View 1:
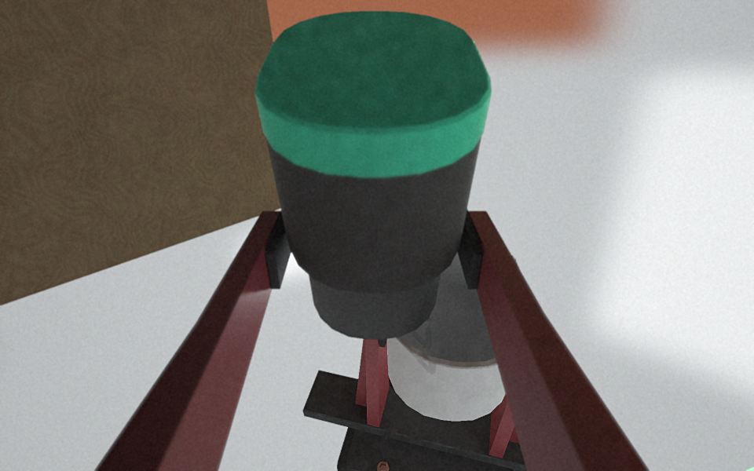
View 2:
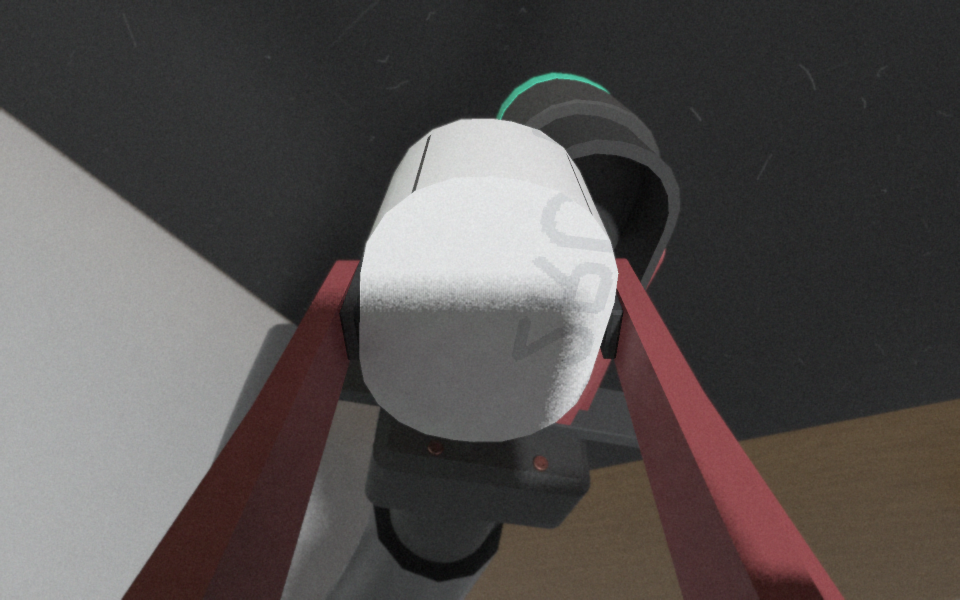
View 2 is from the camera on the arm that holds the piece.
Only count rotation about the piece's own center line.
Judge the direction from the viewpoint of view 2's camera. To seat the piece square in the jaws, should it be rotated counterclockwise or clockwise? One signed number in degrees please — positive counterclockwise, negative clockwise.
8

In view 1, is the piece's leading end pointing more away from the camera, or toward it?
Toward
